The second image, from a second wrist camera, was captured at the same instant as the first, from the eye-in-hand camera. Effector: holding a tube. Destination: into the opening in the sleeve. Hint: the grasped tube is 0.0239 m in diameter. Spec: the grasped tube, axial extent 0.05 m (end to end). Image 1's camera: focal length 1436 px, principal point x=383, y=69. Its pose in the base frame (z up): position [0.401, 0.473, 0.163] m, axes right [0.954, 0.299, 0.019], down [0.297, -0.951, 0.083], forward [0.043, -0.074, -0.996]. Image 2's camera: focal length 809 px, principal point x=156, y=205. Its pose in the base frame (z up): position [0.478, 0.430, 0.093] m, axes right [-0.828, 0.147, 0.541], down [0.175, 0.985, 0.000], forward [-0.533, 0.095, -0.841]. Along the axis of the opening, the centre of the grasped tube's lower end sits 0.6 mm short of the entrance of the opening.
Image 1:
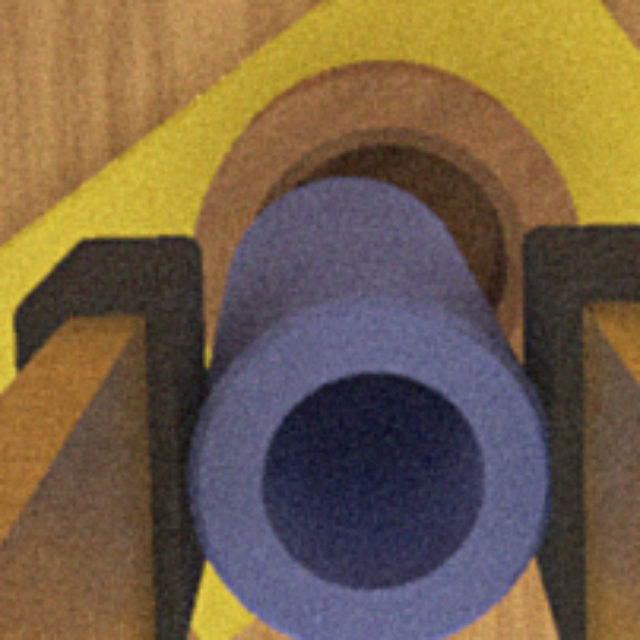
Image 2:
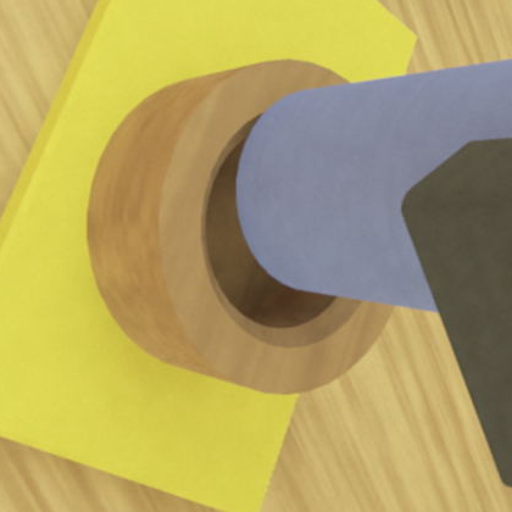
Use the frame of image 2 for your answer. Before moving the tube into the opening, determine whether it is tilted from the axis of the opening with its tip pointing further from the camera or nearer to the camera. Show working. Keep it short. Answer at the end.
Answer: Tip at x=317, y=190
10 mm back along its center line: x=381, y=190
If it were straight, that would be at x=383, y=188
The difference has a component of 2.2 px nearer to the camera
At about 6.38 px/mm, that's 2.2 / 6.38 = 0.3 mm
Its back end leans asin(0.3 / 10) = 2° that way, so its tip points further from the camera
Final answer: Further

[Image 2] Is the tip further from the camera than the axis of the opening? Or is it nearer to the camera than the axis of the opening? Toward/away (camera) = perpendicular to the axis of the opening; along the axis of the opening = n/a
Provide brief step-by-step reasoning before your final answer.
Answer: Image 2: tip at x=317, y=190, opening at x=298, y=226
Image 1: tip at x=346, y=296, opening at x=387, y=268
Let g be the gap along the axis, d the offset away from image 2's camera, and s the offset downward in image 2
s ≈ -4.3 mm
In image 2 it looks 2.1 mm out along the axis: 0.68 g + 0.73 d + 0.02 s = 2.1
In image 1 it looks -4.4 mm across the axis (right is positive): -0.83 d + 0.55 s = -4.4
Solving: g = 0.6 mm, d = 2.5 mm
Final answer: Further

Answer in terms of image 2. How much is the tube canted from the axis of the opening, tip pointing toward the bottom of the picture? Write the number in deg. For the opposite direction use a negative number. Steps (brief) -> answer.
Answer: Tip at x=317, y=190
10 mm back along its center line: x=381, y=190
If it were straight, that would be at x=383, y=188
The difference has a component of 2.0 px toward the bottom of the picture
At about 9.25 px/mm, that's 2.0 / 9.25 = 0.2 mm
Its back end leans asin(0.2 / 10) = 1° that way, so its tip points toward the top of the picture
Final answer: -1

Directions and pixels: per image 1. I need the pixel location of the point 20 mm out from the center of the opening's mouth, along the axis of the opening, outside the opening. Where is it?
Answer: x=393, y=320

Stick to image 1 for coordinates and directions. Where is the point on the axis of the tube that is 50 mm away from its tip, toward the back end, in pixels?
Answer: x=373, y=480

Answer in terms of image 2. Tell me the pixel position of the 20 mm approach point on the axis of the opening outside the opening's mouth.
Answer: x=441, y=231

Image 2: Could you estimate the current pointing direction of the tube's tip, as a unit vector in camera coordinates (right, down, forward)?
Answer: [-0.51, -0.02, 0.86]

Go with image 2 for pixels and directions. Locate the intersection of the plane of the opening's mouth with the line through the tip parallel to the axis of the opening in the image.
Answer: x=314, y=190

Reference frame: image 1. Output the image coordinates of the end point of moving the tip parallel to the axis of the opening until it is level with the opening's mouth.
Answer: x=346, y=295
